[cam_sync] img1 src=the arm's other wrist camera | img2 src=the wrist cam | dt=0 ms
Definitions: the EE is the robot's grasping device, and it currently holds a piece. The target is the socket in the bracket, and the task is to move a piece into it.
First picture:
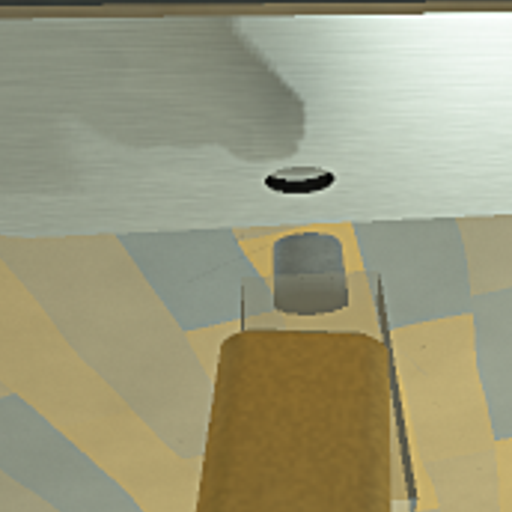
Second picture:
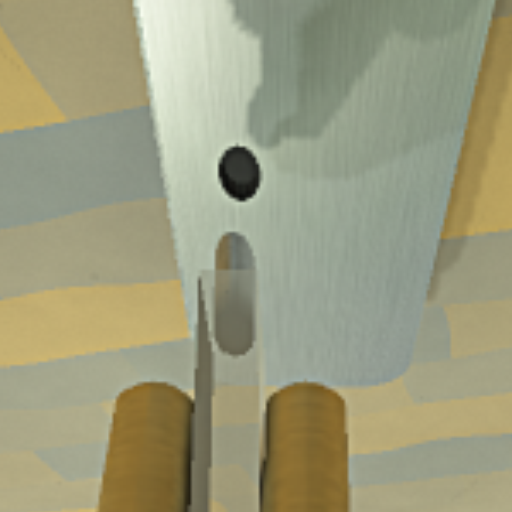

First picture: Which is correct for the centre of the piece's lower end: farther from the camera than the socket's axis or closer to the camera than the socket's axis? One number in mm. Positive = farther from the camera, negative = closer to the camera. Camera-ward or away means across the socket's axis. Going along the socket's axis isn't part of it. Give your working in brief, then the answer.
The first picture: tip at (306, 244), socket at (299, 180)
The second picture: tip at (234, 256), socket at (239, 174)
Let g be the gap along the axis, d the offset away from the first picture's camera, and s the offset to the right in the first picture
s ≈ -0.1 mm
In the first picture it looks 11.2 mm out along the axis: 0.67 g + 0.74 d = 11.2
In the second picture it looks -0.1 mm across the axis (right is positive): -0.99 d + 0.17 s = -0.1
Solving: g = 16.6 mm, d = 0.1 mm
Answer: 0.1
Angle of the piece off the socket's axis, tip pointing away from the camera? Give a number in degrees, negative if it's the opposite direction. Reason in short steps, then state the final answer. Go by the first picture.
If it were straight, the piece would be seen about 47° from end-on
It's seen about 45° from end-on
Its back end leans 47 - 45 = 2° closer to the camera, so its tip points farther from the camera
Answer: 2
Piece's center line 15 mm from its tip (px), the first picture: (312, 308)
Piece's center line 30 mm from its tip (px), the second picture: (232, 435)
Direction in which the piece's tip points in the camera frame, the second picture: [-0.04, -0.82, 0.57]
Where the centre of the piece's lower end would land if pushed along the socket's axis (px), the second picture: (239, 173)
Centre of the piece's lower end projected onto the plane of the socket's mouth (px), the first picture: (299, 180)
